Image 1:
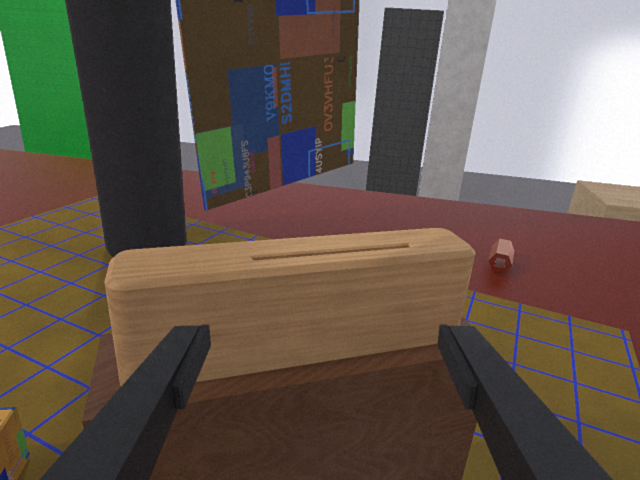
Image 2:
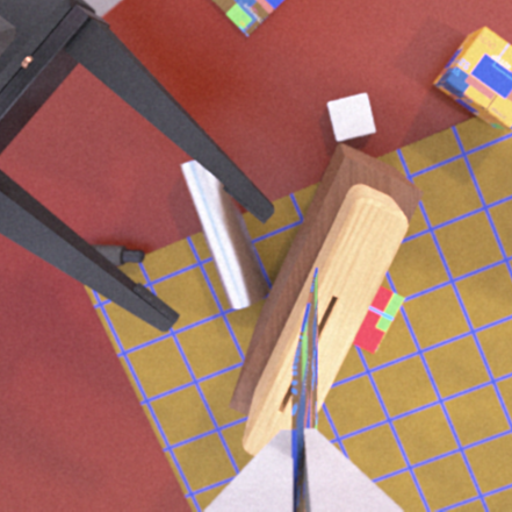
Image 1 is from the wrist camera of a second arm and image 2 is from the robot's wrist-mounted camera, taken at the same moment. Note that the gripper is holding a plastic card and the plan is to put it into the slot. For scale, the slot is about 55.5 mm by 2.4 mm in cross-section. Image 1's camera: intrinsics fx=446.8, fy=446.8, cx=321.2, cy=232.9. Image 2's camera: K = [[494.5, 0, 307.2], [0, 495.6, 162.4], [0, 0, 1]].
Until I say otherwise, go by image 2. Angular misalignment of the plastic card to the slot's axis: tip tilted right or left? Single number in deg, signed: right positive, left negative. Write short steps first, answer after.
Tip at (316, 342)
50 mm back along its center line: (307, 413)
If it were straight, that would be at (312, 433)
The difference has a component of 7.0 px left
At about 3.87 px/mm, that's 7.0 / 3.87 = 1.8 mm
Its rear end leans asin(1.8 / 50) = 2° that way, so its tip points right
=> 2

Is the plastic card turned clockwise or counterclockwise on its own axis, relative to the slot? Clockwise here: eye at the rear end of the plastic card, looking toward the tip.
counterclockwise

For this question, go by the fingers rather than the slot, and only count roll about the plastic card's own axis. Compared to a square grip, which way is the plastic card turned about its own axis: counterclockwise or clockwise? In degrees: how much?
0 deg

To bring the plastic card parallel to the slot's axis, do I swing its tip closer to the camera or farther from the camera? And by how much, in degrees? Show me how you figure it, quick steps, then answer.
If it were straight, the plastic card would be seen about 26° from end-on
It's seen about 20° from end-on
Its rear end leans 26 - 20 = 6° closer to the camera, so its tip points farther from the camera
=> closer, 6 deg

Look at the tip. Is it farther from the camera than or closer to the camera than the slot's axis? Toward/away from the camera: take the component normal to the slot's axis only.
closer

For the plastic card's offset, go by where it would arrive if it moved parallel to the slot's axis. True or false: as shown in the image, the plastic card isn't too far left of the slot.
True

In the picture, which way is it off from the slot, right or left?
right
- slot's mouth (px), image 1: (335, 251)
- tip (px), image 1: (287, 184)
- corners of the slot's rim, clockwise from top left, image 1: (252, 256), (408, 243), (411, 246), (253, 259)
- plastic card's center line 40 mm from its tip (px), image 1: (282, 35)
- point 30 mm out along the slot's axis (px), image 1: (343, 163)
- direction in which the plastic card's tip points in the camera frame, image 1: [0.00, 0.88, 0.48]
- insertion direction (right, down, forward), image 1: [-0.06, 0.92, 0.40]
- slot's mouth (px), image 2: (307, 355)
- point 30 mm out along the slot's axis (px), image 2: (304, 397)
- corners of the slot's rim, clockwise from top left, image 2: (332, 295), (338, 298), (282, 413), (277, 411)
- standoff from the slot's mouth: 25.1 mm
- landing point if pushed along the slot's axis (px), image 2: (317, 314)
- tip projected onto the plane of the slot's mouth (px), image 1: (285, 260)

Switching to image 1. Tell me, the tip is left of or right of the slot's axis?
left
